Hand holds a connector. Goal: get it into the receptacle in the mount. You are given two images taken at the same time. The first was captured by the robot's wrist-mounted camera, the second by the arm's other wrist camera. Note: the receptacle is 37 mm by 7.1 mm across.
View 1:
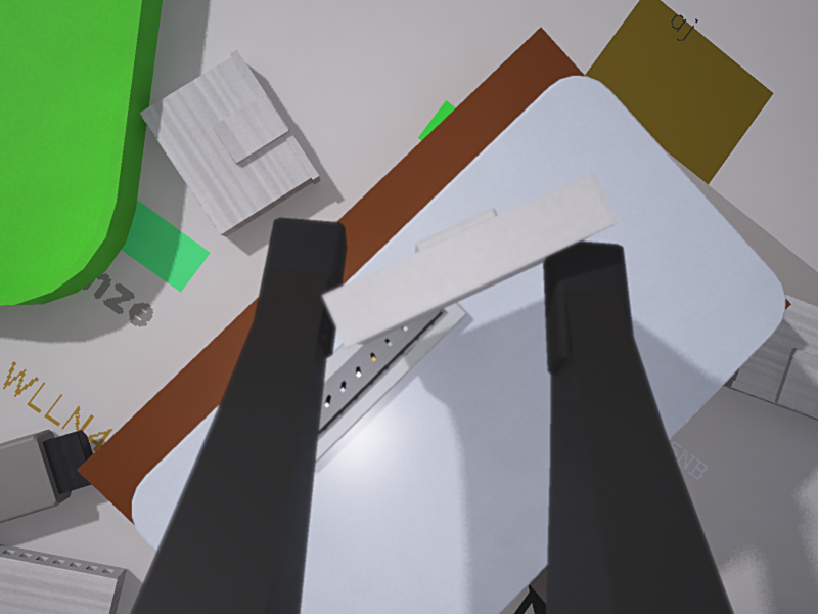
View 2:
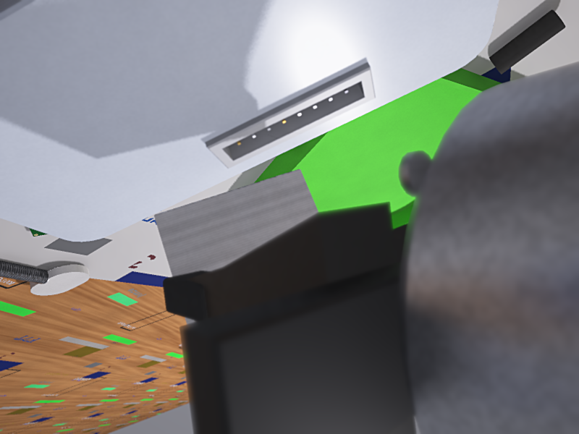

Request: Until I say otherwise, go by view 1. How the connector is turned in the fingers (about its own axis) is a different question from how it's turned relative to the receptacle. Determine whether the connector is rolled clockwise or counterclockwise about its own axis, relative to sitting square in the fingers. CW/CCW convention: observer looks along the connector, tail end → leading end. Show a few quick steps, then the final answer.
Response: Across its leading end, its midline runs from [443, 266] to [460, 301]
Square in the fingers, that would run from [453, 264] to [450, 302]
So it's rolled about 29° counterclockwise
So: counterclockwise
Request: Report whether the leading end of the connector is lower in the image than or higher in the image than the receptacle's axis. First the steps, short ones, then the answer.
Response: Leading end at [451, 283], receptacle at [366, 367]
Gap along the axis ≈ 10.2 mm
Pushed straight in, it lands at [443, 285]
Its miss has a component of 82.4 px up in the image
Scale that way ≈ 5.23 px/mm
Offset = 82.4 / 5.23 = 15.8 mm
So: higher
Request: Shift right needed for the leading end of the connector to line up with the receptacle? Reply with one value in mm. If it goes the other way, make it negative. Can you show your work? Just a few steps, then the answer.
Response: Leading end at [451, 283], receptacle at [366, 367]
Gap along the axis ≈ 10.2 mm
Pushed straight in, it lands at [443, 285]
Its miss has a component of 77.0 px right
Scale that way ≈ 5.21 px/mm
Offset = 77.0 / 5.21 = 14.8 mm
So: -14.8
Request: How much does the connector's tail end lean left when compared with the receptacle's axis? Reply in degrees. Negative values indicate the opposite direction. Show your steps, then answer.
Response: Leading end at [451, 283]
20 mm back along its center line: [463, 268]
If it were straight, that would be at [474, 280]
The difference has a component of 10.5 px left
At about 6.93 px/mm, that's 10.5 / 6.93 = 1.5 mm
Its tail end leans asin(1.5 / 20) = 4° that way, so its leading end points right
So: 4
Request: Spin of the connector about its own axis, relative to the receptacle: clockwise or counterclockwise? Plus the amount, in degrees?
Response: 20° clockwise
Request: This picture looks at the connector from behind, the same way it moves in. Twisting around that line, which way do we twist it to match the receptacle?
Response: Counterclockwise.
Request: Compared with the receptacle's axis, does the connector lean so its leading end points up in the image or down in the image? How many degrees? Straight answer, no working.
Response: 5° down
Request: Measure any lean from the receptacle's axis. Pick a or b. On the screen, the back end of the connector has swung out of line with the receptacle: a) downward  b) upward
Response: b
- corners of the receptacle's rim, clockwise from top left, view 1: [282, 423], [423, 286], [448, 313], [309, 449]
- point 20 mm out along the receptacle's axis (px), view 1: [368, 382]
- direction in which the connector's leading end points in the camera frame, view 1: [-0.01, 0.07, 1.00]
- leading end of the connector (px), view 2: [229, 195]
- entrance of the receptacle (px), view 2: [293, 123]
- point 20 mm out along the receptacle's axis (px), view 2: [323, 191]
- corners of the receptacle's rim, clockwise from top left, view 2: [221, 148], [361, 80], [365, 97], [233, 161]
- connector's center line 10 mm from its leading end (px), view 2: [243, 232]
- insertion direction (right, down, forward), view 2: [-0.33, -0.86, 0.38]
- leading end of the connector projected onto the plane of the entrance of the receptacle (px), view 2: [218, 161]
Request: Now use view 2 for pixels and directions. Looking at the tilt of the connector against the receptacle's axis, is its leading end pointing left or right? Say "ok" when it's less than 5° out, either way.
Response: ok
